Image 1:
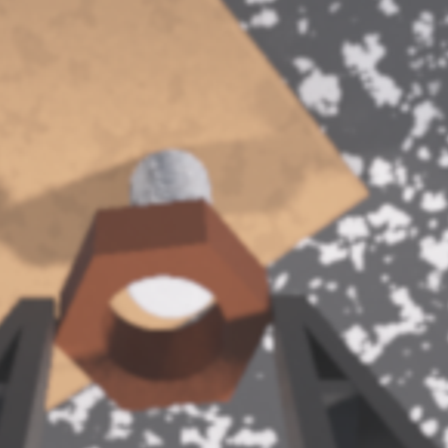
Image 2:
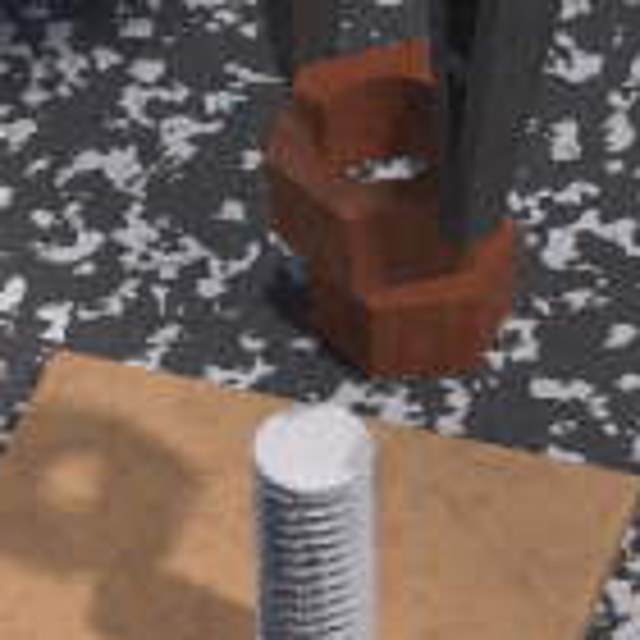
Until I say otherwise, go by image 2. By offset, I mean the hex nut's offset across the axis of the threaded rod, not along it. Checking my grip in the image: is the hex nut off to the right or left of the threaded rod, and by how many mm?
Right, 7.6 mm

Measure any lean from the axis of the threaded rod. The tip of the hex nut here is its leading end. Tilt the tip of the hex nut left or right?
Left

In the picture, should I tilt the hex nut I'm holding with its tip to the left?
Yes

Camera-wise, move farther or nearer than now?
Nearer

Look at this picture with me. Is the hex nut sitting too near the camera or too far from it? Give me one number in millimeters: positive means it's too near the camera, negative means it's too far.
-6.8 mm

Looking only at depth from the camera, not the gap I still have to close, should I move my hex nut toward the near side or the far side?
Toward the near side.

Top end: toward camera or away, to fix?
away

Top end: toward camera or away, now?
toward

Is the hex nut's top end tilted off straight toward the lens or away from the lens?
Toward the lens, 4 degrees.
